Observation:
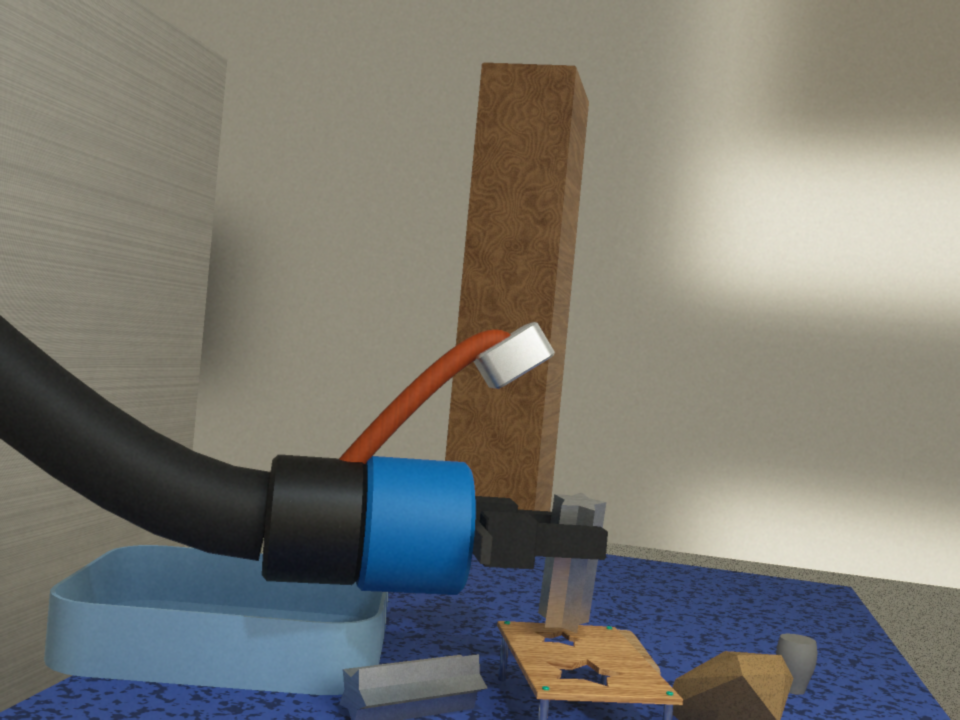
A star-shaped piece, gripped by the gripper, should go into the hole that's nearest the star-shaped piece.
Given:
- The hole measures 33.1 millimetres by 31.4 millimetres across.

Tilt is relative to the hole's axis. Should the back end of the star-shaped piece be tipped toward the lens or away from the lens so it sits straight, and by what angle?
Away from the lens, 10°

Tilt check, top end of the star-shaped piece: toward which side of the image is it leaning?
Right
